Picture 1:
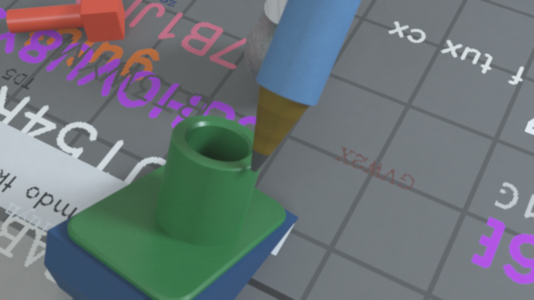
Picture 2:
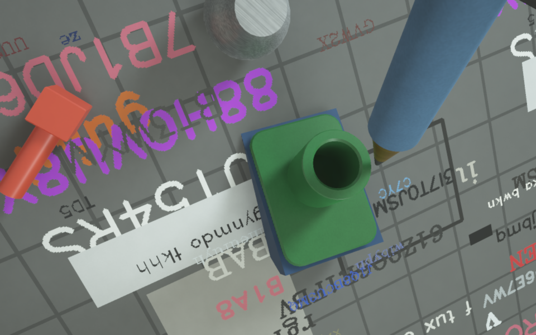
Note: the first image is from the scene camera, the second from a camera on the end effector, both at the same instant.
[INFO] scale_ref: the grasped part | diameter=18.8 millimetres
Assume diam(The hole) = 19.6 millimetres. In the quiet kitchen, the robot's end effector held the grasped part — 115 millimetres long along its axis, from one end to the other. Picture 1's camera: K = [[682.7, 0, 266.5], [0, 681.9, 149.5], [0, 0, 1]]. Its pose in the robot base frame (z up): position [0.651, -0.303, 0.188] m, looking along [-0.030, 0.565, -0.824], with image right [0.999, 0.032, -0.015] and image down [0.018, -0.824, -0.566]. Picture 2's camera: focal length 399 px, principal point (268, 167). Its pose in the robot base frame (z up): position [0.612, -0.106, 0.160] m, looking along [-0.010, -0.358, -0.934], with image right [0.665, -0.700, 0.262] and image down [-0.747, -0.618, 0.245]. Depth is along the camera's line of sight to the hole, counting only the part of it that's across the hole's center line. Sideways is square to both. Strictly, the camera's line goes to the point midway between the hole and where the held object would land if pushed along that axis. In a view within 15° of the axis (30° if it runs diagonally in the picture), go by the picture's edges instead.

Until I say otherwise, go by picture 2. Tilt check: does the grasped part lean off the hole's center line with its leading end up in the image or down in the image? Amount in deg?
down, 19 degrees

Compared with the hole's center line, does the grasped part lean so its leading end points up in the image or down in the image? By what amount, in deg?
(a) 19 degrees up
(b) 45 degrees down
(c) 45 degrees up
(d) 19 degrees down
d

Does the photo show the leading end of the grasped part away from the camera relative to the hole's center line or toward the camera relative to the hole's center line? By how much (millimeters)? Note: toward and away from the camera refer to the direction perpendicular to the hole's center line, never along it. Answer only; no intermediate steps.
away, 14.8 mm

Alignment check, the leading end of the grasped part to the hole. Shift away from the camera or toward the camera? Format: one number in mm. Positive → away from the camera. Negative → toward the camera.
-14.8
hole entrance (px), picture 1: (219, 140)
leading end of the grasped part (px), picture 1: (253, 170)
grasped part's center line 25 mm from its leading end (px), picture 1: (285, 93)
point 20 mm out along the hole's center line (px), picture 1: (233, 85)
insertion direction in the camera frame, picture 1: [-0.25, 0.81, 0.54]
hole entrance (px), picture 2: (337, 163)
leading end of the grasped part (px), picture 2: (377, 163)
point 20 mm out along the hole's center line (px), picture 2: (354, 152)
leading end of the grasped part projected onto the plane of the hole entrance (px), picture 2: (376, 163)
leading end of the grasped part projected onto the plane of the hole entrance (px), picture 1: (253, 171)

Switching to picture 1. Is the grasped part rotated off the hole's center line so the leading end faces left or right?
left

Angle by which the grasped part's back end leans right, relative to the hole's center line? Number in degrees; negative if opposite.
6
